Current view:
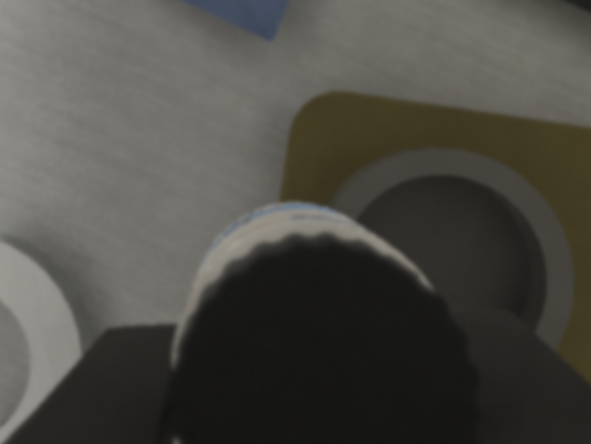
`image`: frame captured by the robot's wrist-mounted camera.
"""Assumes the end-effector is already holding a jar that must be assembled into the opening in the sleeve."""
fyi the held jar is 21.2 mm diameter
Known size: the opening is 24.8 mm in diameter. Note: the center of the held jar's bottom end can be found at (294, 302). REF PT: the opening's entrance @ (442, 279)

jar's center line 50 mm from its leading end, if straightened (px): (292, 386)
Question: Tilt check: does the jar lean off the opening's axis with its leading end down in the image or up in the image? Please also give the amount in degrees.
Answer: 0°
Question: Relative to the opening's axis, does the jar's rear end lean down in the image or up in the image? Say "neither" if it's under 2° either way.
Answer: neither
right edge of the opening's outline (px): (547, 279)
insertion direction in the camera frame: [0.05, 0.10, 0.99]
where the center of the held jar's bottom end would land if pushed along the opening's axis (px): (294, 284)
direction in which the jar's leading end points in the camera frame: [0.01, 0.11, 0.99]
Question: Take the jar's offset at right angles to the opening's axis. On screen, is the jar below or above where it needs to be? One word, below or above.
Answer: below
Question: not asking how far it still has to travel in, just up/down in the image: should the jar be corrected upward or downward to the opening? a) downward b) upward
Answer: b
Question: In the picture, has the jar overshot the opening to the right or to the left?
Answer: It has overshot to the left.
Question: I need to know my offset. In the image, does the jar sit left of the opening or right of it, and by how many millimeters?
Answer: Left of it, 17.6 mm
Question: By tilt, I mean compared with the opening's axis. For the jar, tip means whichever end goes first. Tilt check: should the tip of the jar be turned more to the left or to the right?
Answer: right
